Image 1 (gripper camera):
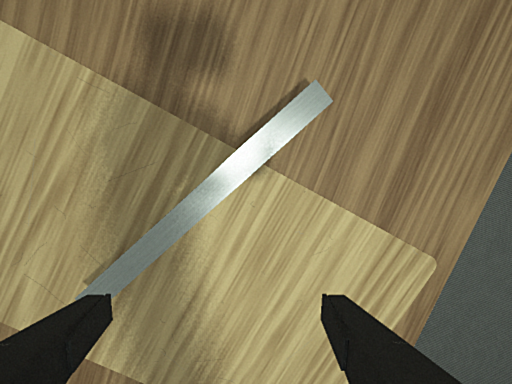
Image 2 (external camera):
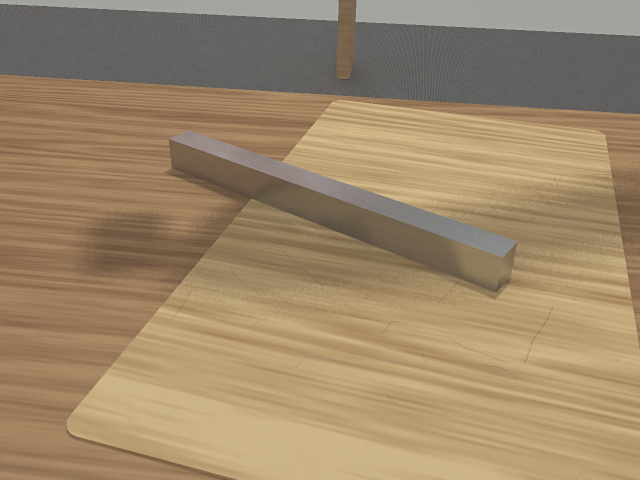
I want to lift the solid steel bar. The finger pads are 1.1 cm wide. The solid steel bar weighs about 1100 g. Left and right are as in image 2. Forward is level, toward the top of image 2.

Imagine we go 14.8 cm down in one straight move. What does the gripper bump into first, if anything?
The solid steel bar
